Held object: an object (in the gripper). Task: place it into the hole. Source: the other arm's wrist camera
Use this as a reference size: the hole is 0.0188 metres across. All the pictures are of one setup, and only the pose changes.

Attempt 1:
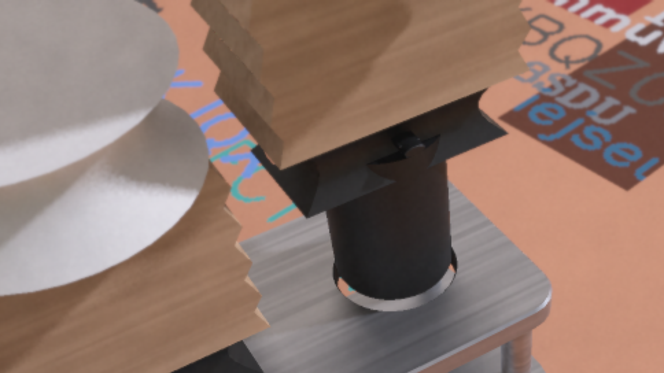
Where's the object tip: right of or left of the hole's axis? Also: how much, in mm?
0 mm

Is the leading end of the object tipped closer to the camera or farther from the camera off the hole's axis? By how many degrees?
0 deg

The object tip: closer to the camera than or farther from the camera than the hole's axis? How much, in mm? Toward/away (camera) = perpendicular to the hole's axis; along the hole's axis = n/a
0 mm

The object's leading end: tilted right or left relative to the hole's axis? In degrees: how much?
0 deg

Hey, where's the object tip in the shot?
x=394, y=260

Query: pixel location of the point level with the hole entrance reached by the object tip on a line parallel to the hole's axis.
x=395, y=266

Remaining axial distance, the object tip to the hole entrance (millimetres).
1 mm

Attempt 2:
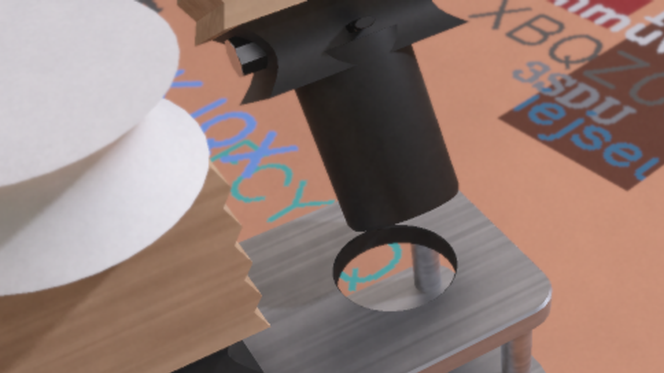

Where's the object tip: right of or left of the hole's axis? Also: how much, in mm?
Right, 2 mm

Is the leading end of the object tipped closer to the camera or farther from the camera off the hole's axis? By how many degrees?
Closer, 29 deg

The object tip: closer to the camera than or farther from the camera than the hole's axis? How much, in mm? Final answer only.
Farther, 3 mm

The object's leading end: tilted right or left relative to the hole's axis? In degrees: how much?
Right, 14 deg

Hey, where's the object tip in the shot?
x=405, y=209

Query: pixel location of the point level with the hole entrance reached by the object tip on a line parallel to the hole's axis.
x=409, y=249

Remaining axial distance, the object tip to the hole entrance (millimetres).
8 mm

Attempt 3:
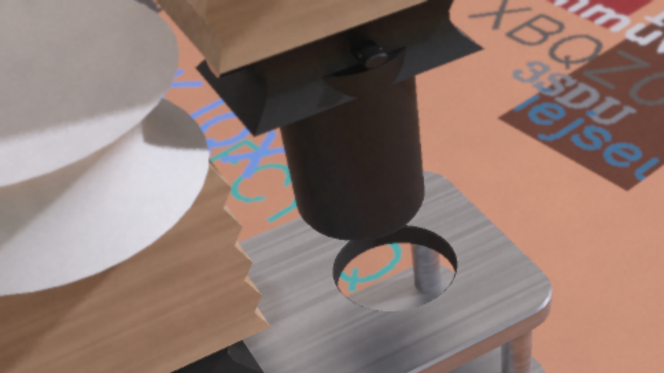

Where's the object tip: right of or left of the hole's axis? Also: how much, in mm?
Left, 4 mm

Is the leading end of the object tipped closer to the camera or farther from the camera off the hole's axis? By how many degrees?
0 deg

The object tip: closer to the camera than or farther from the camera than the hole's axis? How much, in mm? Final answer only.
Closer, 3 mm

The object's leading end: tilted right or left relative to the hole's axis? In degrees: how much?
0 deg

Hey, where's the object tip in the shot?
x=361, y=200

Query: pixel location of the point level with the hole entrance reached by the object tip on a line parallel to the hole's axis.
x=373, y=281

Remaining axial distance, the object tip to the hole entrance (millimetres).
16 mm
